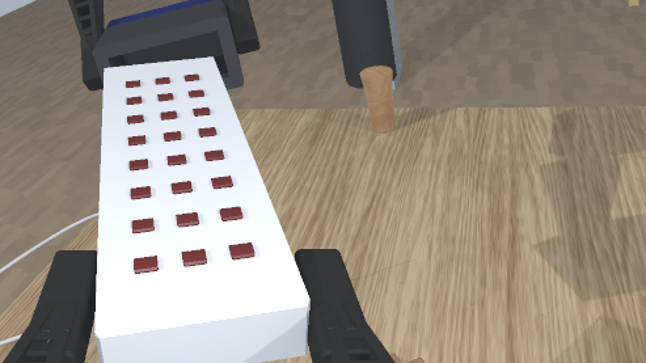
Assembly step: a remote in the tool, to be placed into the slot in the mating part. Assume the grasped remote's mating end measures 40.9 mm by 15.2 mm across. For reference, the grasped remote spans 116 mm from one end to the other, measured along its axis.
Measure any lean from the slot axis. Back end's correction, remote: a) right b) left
b
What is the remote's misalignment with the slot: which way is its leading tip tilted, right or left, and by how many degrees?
Left, 8 degrees
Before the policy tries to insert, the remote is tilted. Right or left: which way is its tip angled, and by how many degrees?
Left, 8 degrees
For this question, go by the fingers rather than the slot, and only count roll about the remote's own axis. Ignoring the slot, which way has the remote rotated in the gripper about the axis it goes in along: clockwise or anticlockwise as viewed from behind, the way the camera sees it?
anticlockwise
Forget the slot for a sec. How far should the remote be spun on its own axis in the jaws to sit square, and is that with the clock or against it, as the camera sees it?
3 degrees with the clock
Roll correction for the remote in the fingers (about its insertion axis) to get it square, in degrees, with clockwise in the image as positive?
3°
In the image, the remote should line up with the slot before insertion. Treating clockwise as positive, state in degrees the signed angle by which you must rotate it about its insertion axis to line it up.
-11°
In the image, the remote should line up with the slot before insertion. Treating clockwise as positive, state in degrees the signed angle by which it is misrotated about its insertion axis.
+11°
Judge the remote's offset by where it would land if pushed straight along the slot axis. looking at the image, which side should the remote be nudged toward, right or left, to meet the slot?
right
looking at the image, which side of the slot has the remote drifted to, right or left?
left
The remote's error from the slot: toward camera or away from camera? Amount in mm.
Toward camera, 1 mm.
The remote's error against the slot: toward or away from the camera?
Toward
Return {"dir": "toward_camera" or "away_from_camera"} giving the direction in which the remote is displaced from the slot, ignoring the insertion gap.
{"dir": "toward_camera"}
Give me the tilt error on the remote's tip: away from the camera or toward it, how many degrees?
Toward the camera, 4°
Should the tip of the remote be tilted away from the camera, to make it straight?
Yes
